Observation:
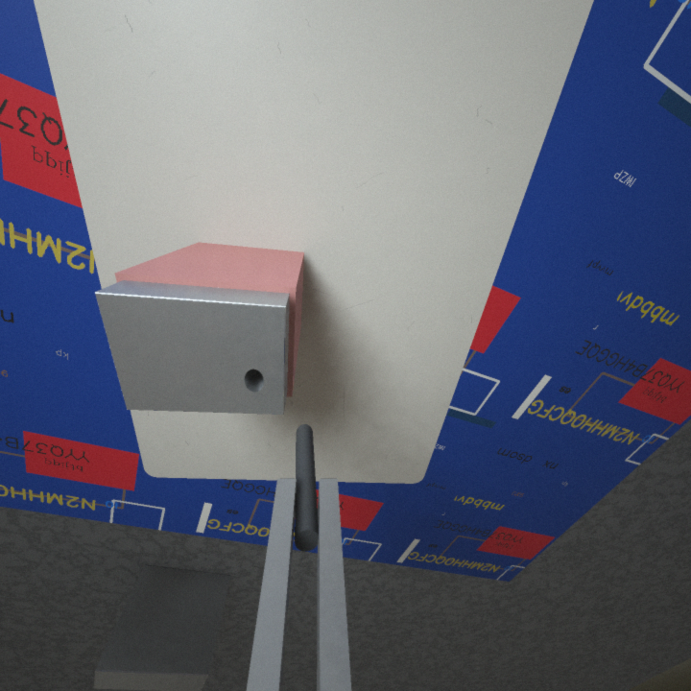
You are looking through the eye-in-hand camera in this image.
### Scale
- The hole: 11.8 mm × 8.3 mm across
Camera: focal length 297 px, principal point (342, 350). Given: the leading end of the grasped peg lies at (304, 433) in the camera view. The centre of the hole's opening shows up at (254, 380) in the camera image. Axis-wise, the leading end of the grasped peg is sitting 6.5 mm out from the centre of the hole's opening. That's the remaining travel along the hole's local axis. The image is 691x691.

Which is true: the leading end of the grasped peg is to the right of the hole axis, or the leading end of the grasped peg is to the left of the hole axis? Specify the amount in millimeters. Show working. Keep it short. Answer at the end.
Leading end at (304, 433), hole at (254, 380)
Gap along the axis ≈ 6.5 mm
Pushed straight in, it lands at (304, 424)
Its miss has a component of 57.4 px right
Scale that way ≈ 2.22 px/mm
Offset = 57.4 / 2.22 = 25.9 mm
=> 25.9 mm right

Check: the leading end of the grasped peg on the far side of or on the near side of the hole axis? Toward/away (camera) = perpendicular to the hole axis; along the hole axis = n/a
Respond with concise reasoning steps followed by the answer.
Leading end at (304, 433), hole at (254, 380)
Gap along the axis ≈ 6.5 mm
Pushed straight in, it lands at (304, 424)
Its miss has a component of 35.8 px to the far side
Scale that way ≈ 1.77 px/mm
Offset = 35.8 / 1.77 = 20.2 mm
=> Far side
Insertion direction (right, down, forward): [-0.08, -0.45, 0.89]
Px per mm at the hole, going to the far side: 1.9
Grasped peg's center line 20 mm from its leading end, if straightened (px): (302, 468)
